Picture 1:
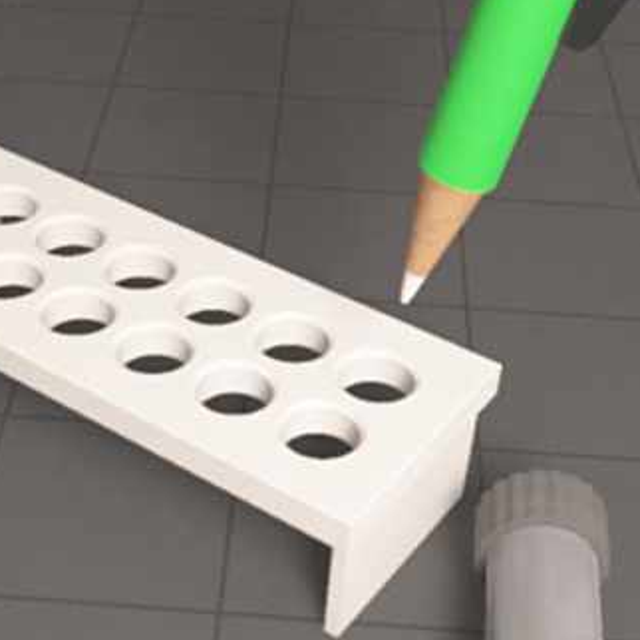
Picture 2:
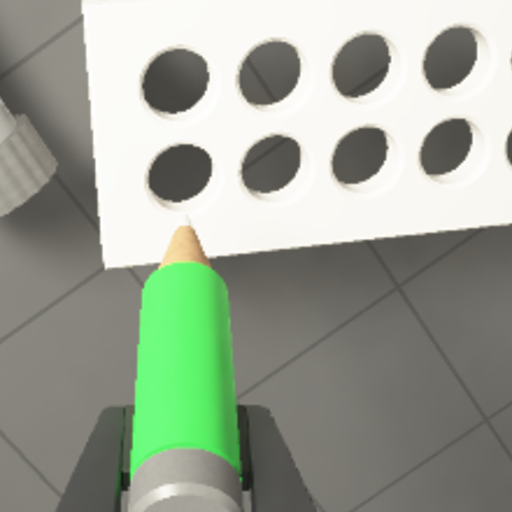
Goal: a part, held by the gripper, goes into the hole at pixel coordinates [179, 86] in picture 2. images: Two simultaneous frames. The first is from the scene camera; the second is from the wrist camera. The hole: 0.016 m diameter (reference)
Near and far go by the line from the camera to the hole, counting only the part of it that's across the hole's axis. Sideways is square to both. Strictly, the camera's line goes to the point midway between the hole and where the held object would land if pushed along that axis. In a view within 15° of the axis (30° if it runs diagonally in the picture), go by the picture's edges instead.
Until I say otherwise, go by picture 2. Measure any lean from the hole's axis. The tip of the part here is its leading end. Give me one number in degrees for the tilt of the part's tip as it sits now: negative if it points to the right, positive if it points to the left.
-12°

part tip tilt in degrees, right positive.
12

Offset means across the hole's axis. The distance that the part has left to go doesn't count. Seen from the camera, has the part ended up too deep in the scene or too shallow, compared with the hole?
Too deep

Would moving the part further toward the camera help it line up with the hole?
Yes

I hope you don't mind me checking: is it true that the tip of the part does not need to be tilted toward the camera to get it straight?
Yes

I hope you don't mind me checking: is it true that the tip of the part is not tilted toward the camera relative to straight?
No
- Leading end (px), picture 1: (404, 300)
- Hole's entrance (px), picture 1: (320, 429)
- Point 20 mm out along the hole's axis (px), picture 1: (327, 349)
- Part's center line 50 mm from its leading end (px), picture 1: (497, 70)
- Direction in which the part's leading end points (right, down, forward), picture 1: [-0.25, 0.72, 0.65]
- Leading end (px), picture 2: (184, 217)
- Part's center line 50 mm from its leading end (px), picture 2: (185, 365)
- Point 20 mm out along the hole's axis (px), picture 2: (196, 109)
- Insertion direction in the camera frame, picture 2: [-0.17, -0.34, 0.92]
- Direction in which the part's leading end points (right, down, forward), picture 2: [0.00, -0.47, 0.88]
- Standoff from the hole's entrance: 19.9 mm
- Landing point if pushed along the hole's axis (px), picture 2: (169, 186)
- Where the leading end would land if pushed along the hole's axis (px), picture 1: (393, 379)
